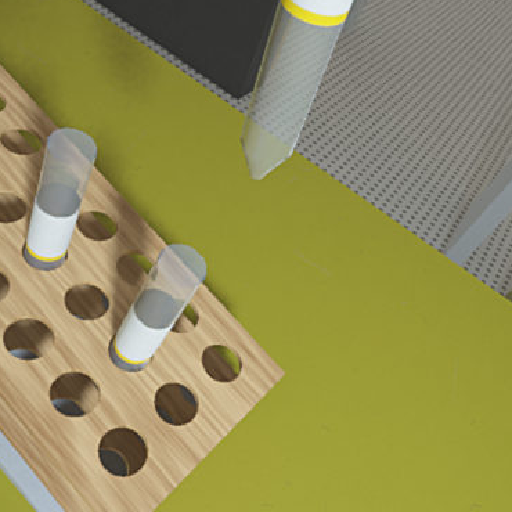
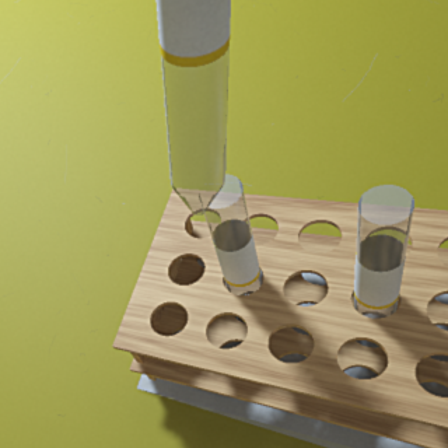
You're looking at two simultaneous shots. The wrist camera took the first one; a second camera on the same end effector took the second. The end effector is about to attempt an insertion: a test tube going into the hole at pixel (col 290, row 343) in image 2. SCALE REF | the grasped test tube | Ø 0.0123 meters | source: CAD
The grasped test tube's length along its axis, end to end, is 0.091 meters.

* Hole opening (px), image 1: (137,268)
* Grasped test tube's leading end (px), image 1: (255,174)
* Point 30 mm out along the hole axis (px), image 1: (163,216)
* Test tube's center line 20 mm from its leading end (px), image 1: (277,112)
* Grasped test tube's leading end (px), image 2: (198,211)
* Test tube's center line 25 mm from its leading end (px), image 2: (196,132)
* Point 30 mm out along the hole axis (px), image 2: (283,300)
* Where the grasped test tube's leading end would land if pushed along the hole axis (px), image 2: (237,331)
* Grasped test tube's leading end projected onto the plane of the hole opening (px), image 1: (170,307)
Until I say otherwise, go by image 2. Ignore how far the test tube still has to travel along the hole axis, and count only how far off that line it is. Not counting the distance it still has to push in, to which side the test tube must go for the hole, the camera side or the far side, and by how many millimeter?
To the camera side, 8.1 mm.
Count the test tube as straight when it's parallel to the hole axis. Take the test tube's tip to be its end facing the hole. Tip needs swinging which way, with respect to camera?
Away from the camera.
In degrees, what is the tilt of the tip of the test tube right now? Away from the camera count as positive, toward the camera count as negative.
-3°
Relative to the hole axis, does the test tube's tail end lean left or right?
Right
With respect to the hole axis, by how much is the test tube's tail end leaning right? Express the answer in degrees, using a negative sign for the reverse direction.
10
